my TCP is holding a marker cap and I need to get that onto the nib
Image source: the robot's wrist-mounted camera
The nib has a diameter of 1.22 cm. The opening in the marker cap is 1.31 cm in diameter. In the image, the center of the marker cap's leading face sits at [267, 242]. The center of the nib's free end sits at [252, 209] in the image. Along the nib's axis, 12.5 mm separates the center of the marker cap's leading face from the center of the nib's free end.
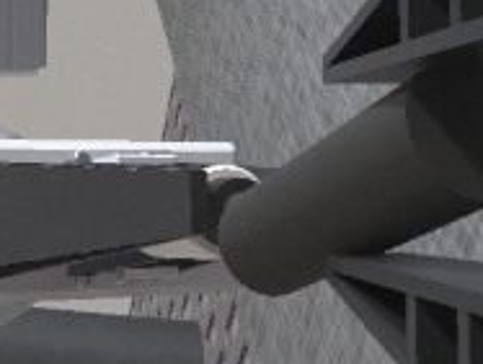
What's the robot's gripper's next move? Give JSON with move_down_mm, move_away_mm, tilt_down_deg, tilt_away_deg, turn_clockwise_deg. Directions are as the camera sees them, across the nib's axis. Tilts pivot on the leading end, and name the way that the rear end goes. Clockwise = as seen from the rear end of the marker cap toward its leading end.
{"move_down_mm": -5.1, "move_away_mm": 2.5, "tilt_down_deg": 13, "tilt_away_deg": -7, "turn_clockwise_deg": 0}
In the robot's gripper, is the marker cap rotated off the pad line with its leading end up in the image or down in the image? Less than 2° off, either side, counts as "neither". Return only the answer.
Down
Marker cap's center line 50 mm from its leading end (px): [472, 128]
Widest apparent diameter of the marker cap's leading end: 111 px
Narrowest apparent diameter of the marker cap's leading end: 95 px
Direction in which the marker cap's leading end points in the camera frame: [-0.27, 0.33, 0.90]
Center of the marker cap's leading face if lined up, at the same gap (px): [281, 207]
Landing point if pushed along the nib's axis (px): [239, 242]
